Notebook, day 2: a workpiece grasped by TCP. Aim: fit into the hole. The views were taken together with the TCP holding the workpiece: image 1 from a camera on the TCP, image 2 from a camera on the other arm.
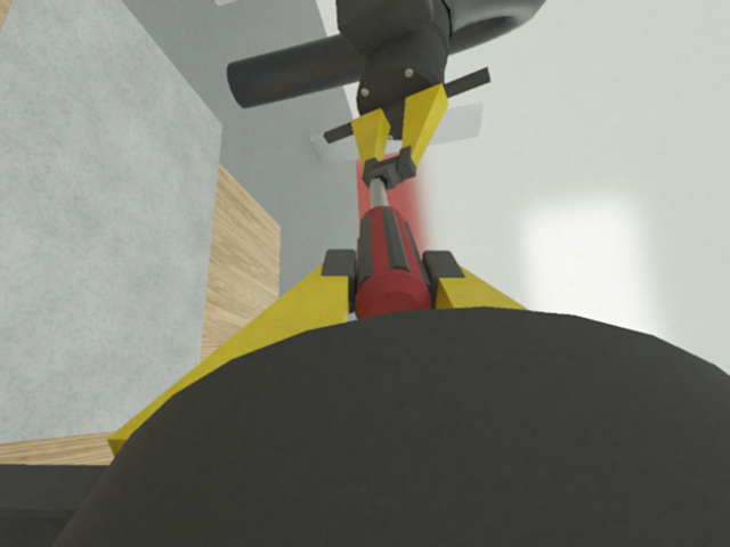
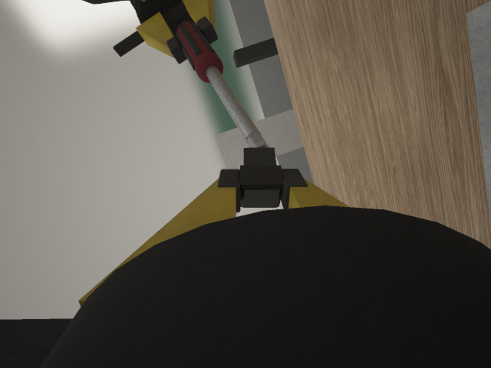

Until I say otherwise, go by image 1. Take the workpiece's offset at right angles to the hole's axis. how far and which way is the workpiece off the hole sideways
2 mm left
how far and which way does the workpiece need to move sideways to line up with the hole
2 mm right
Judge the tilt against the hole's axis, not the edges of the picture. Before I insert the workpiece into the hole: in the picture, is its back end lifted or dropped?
Lifted
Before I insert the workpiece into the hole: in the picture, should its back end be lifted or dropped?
Dropped
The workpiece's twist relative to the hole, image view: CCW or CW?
CW
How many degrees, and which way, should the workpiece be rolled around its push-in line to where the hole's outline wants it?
9° counterclockwise.
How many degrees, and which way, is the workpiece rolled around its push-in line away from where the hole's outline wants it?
9° clockwise.
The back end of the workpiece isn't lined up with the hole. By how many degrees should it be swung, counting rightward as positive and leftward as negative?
-19°
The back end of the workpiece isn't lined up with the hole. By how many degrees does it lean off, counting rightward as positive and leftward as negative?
+19°
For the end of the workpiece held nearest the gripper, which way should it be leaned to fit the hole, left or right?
left
